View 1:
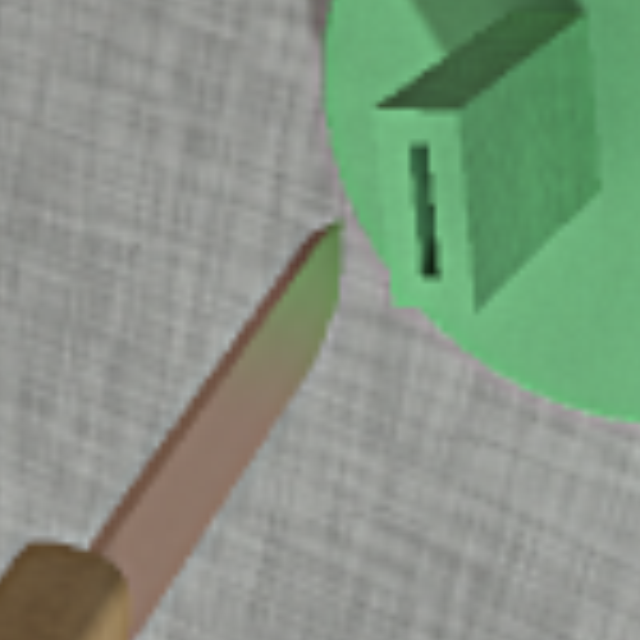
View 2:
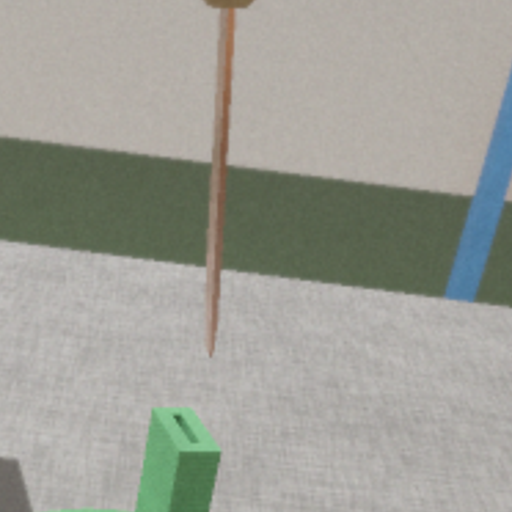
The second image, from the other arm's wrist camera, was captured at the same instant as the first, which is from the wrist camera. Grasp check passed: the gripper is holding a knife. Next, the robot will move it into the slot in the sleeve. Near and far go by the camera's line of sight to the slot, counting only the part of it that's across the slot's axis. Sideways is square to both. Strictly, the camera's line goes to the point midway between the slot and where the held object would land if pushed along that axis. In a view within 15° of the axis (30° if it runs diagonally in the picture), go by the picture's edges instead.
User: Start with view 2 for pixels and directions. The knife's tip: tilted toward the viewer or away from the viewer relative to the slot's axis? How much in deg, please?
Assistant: 5 degrees toward
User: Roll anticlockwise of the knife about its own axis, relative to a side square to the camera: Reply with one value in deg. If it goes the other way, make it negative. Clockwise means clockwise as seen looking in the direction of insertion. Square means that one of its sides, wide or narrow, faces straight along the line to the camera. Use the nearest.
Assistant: +6
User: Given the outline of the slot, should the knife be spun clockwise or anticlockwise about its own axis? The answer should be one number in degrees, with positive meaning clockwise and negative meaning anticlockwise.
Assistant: -12
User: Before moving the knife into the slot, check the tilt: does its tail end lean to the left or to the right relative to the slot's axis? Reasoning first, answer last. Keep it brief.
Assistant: Tip at [209, 351]
50 mm back along its center line: [222, 97]
If it were straight, that would be at [255, 102]
The difference has a component of 33.3 px to the left
At about 5.16 px/mm, that's 33.3 / 5.16 = 6.5 mm
Its tail end leans asin(6.5 / 50) = 7° that way, so its tip points to the right
=> left
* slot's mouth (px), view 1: [424, 211]
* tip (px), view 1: [338, 260]
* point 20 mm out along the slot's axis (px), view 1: [348, 274]
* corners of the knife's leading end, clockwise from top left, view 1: [337, 220], [344, 221], [338, 300], [332, 299]
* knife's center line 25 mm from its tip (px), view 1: [254, 384]
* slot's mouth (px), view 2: [185, 428]
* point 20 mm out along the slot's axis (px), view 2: [201, 342]
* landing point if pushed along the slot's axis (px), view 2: [194, 430]
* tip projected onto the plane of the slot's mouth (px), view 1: [408, 203]
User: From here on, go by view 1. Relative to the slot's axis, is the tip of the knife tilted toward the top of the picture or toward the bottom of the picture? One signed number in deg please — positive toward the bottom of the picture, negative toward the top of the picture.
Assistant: -9
